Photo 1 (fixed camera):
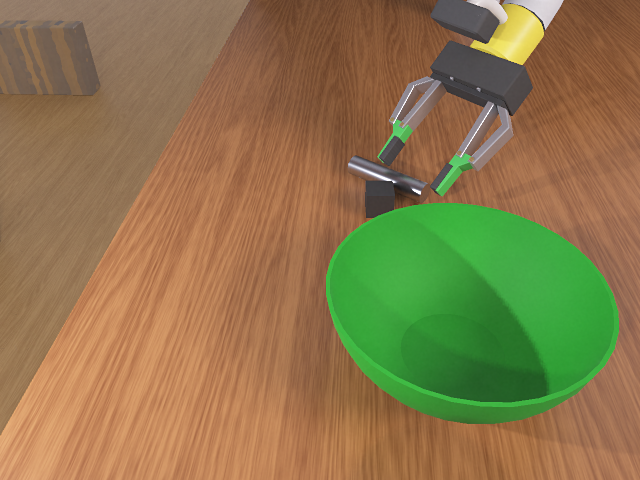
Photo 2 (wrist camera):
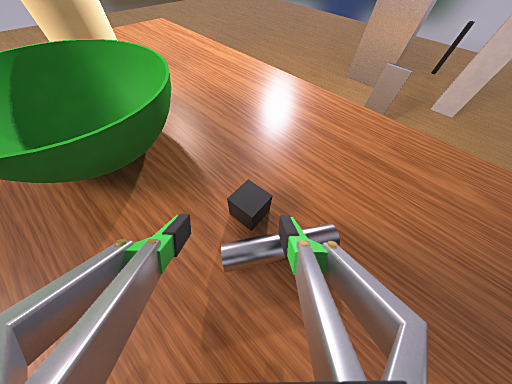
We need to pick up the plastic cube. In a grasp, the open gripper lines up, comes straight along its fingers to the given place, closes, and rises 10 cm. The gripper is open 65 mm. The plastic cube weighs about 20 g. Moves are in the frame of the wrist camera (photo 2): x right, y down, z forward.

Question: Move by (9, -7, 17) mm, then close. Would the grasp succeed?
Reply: No.

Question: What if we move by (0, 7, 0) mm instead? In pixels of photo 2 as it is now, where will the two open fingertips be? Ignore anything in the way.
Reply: (190, 233) and (278, 234)

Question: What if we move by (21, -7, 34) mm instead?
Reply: (226, 209) and (296, 211)

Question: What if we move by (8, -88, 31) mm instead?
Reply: (211, 120) and (283, 123)

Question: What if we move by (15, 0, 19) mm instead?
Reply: (216, 220) and (293, 221)
